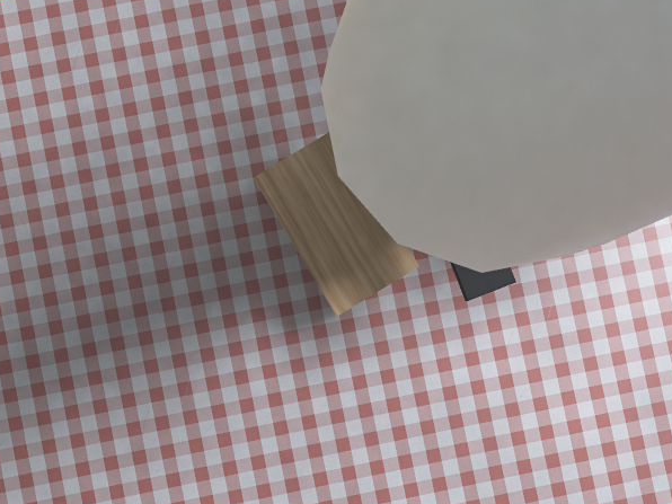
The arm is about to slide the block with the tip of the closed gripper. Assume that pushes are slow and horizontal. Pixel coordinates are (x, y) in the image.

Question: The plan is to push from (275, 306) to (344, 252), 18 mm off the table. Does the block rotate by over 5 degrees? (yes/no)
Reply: yes
